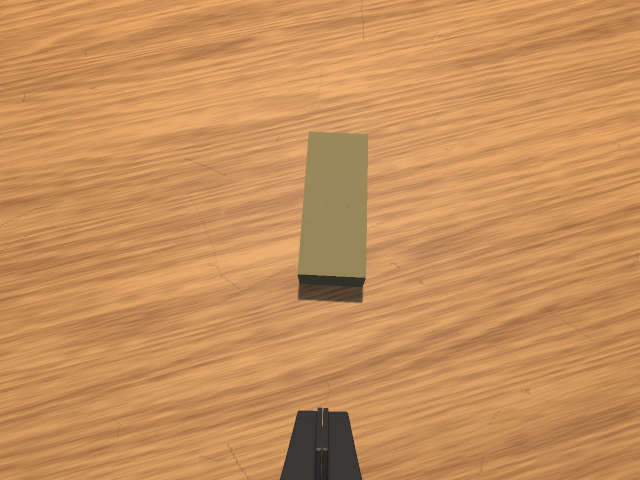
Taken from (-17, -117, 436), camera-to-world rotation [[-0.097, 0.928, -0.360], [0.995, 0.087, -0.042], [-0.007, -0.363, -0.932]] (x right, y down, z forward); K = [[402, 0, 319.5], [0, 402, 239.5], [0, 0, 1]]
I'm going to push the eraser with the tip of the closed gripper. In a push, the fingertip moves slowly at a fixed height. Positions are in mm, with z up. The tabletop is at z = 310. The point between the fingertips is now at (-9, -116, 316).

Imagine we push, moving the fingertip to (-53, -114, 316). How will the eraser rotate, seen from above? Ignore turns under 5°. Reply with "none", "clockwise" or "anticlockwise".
none
